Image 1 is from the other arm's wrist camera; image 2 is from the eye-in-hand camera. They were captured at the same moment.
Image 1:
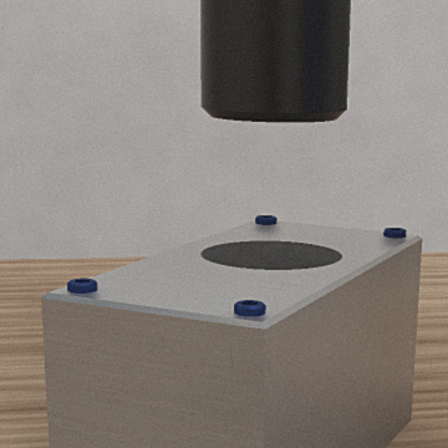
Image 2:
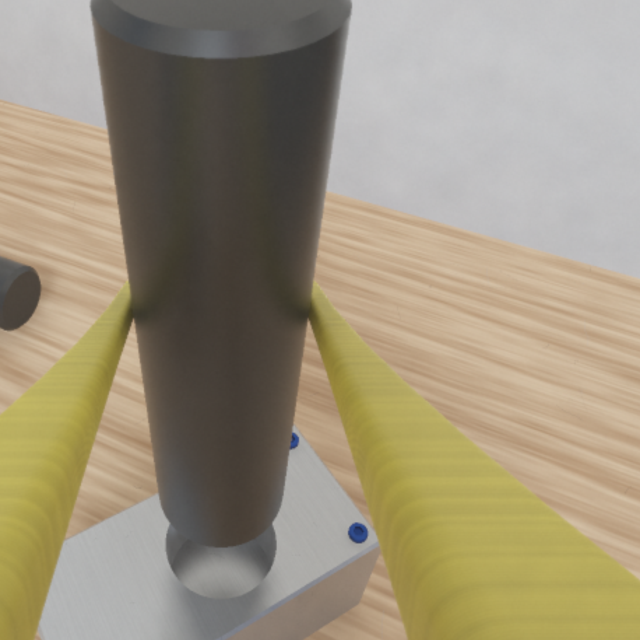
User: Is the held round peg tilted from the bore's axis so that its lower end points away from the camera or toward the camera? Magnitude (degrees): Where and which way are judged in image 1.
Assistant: 0 degrees
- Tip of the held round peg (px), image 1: (273, 117)
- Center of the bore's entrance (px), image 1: (271, 254)
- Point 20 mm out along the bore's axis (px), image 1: (273, 164)
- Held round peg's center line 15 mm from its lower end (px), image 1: (275, 44)
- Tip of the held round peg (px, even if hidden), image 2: (221, 490)
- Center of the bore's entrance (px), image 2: (221, 541)
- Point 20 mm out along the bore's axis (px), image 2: (221, 508)
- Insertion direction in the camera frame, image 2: [0.00, 0.69, 0.72]
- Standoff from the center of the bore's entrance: 30.0 mm
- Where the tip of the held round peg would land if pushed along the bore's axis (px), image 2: (221, 541)
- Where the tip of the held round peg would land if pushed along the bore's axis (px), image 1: (271, 254)
